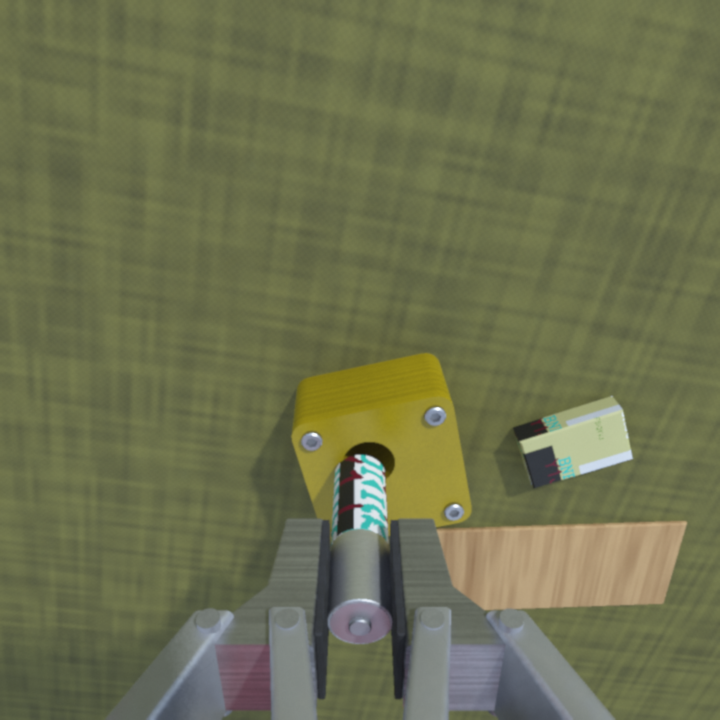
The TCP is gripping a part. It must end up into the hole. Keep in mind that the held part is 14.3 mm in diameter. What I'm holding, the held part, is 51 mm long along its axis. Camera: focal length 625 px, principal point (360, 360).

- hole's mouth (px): (368, 463)
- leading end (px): (360, 474)
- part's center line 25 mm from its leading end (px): (360, 538)
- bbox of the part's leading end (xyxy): [335, 454, 384, 493]
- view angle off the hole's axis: 37°
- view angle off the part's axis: 39°
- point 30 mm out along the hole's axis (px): (374, 537)
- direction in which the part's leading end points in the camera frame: [0.00, -0.48, 0.88]
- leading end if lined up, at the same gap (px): (369, 467)
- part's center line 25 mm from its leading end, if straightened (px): (363, 535)
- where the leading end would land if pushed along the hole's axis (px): (359, 470)
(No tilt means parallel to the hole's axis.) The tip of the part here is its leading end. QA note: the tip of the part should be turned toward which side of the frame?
Left
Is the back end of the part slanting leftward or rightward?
It slants leftward.
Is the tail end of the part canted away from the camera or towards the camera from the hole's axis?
away
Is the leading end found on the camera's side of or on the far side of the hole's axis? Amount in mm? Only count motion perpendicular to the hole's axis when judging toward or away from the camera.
2 mm to the far side
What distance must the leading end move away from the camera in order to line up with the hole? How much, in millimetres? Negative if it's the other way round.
-2
